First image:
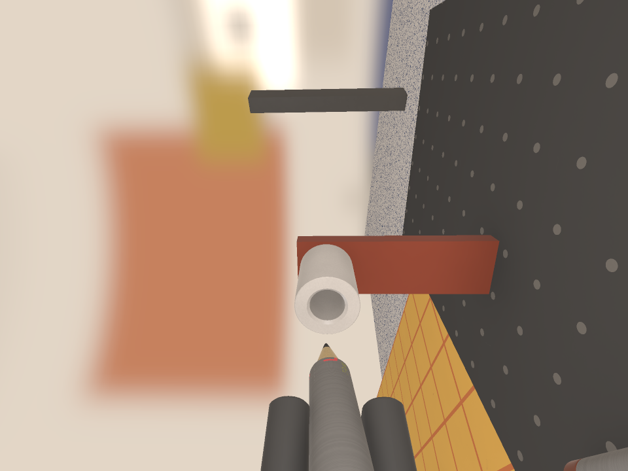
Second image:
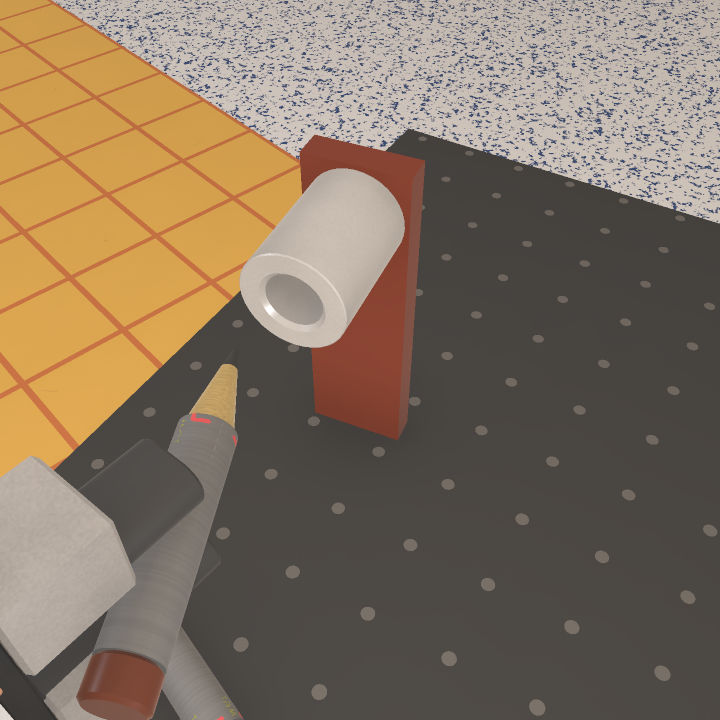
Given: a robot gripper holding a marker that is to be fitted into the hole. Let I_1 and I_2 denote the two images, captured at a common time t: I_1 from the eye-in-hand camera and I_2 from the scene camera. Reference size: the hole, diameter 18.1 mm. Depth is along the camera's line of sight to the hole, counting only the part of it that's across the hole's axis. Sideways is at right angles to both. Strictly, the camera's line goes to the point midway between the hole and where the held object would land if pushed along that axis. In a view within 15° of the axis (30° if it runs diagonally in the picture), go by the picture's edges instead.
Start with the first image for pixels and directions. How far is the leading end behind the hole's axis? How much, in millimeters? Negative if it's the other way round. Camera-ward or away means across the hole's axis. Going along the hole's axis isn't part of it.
4.8

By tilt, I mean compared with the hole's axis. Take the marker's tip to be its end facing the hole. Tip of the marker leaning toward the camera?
No

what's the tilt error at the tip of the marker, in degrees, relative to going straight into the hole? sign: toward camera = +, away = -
-15°

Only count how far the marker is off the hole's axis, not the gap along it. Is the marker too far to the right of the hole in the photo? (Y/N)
N

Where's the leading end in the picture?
[326, 344]

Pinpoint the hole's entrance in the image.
[327, 306]

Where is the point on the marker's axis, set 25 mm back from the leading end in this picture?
[329, 374]

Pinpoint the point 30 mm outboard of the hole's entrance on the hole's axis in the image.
[328, 346]

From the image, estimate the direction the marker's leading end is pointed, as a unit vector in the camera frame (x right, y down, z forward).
[-0.01, -0.09, 1.00]

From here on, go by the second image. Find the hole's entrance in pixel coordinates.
[291, 303]

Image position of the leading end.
[235, 350]

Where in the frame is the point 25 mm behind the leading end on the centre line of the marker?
[209, 426]

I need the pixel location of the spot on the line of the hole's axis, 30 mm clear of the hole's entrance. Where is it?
[239, 376]

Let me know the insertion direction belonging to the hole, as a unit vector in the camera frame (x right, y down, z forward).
[0.40, -0.67, 0.63]

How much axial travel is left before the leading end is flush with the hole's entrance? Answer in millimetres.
23.0 mm

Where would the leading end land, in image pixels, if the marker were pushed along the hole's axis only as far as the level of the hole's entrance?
[276, 296]

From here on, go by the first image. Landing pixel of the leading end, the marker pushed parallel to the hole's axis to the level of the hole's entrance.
[325, 315]

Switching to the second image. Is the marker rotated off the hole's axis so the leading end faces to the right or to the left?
Left

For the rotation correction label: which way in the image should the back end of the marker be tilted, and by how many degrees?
Left, 14°
